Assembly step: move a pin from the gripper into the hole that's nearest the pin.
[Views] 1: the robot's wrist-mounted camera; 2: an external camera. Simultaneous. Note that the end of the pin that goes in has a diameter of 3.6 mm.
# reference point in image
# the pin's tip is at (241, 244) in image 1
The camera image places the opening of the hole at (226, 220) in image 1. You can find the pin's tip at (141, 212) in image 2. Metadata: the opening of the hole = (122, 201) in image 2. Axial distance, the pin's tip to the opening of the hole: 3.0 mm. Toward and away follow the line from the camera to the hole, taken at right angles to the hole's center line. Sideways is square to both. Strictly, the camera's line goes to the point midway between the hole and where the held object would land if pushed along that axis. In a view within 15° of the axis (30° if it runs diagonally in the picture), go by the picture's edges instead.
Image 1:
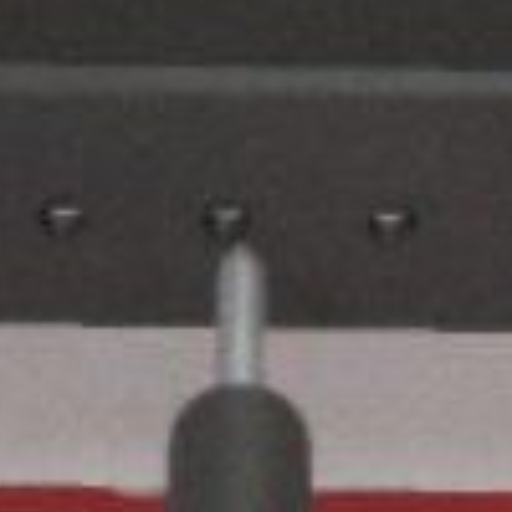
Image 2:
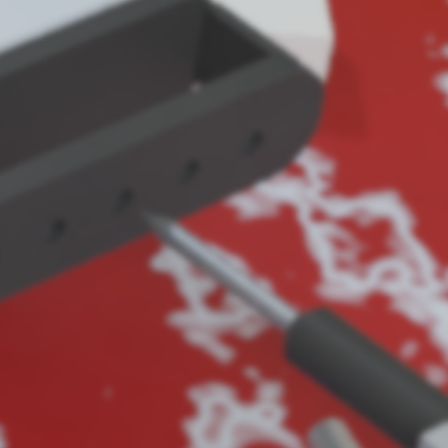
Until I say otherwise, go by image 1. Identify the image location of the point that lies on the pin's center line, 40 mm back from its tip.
(239, 480)
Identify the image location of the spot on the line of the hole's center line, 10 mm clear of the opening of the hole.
(225, 275)
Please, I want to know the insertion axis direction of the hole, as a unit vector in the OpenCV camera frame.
[0.02, -0.53, 0.85]
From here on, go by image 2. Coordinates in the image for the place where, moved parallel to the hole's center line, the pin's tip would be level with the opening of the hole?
(128, 201)
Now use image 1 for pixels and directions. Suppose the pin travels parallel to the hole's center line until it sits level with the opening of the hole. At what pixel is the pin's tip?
(241, 228)
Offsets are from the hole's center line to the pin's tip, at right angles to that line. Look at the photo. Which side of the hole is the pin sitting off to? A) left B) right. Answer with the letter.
B
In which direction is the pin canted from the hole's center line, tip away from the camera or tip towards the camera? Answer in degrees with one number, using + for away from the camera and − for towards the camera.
2
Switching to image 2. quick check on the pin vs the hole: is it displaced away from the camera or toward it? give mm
away from the camera, 1 mm
